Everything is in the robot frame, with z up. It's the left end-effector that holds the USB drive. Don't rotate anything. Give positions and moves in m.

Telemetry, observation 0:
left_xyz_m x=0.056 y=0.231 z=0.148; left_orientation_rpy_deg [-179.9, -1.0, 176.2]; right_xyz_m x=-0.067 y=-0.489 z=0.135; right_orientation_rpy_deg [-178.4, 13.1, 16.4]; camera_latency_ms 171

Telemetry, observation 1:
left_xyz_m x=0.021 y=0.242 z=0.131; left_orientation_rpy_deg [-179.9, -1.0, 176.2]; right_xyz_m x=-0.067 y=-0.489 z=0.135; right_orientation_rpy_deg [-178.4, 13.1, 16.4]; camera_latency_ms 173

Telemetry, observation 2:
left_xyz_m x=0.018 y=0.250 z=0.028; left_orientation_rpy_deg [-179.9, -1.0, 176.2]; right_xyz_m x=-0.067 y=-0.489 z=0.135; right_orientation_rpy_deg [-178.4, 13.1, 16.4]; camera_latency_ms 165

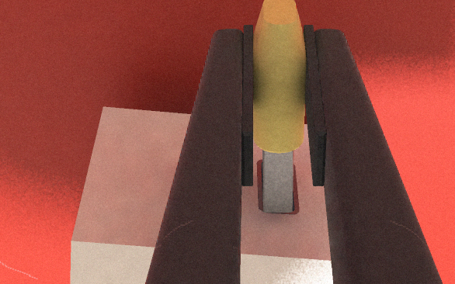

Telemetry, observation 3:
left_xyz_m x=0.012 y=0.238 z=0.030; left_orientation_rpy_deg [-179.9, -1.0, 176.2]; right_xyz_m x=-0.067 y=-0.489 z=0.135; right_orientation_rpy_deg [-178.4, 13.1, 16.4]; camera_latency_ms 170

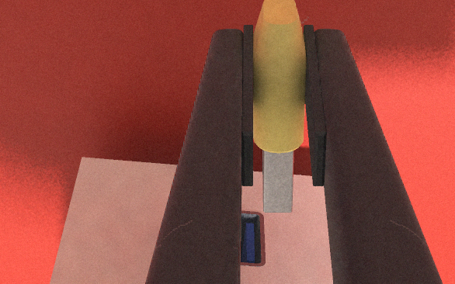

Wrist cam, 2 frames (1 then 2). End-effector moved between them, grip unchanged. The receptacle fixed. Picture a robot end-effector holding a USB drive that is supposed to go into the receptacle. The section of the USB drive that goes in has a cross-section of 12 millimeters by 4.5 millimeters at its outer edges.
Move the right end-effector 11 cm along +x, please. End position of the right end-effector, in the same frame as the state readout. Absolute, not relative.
x=0.043 y=-0.489 z=0.135
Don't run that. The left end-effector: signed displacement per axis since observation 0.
x=-0.044 y=0.007 z=-0.118
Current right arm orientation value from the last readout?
[-178.4, 13.1, 16.4]
